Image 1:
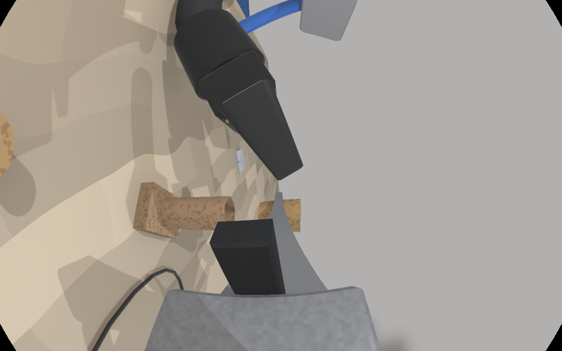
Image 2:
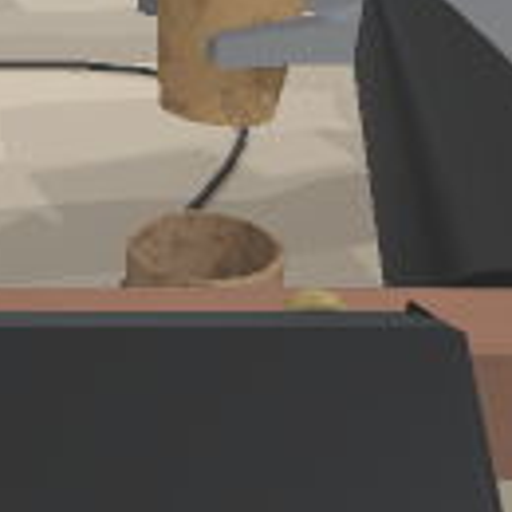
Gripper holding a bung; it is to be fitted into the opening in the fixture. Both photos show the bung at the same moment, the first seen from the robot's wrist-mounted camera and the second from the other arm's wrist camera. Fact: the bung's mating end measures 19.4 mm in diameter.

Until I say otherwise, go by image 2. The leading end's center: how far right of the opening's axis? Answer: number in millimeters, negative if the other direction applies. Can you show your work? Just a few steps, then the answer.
Leading end at (216, 107), opening at (206, 244)
Gap along the axis ≈ 20.3 mm
Pushed straight in, it lands at (205, 240)
Its miss has a component of 1.6 px left
Scale that way ≈ 7.01 px/mm
Offset = 1.6 / 7.01 = 0.2 mm
Final answer: -0.2
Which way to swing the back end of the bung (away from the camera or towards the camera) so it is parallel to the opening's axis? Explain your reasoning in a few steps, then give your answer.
If it were straight, the bung would be seen about 69° from end-on
It's seen about 73° from end-on
Its back end leans 73 - 69 = 4° away from the camera, so its leading end points towards the camera
Final answer: Towards
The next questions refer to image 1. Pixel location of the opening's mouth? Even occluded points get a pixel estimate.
(230, 213)
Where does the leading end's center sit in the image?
(260, 214)
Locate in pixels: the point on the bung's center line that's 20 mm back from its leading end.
(292, 215)
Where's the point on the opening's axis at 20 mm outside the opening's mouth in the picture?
(260, 212)
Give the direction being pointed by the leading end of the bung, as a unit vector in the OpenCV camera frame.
[-0.99, 0.00, 0.12]
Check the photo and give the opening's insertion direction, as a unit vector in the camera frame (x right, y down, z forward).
[-1.00, 0.06, 0.08]
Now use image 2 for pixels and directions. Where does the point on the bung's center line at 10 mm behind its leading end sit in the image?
(225, 37)
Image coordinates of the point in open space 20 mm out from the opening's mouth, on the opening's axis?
(217, 113)
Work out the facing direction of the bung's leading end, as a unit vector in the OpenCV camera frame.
[-0.11, 0.95, 0.28]
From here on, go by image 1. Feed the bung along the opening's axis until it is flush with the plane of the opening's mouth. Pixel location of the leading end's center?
(230, 215)
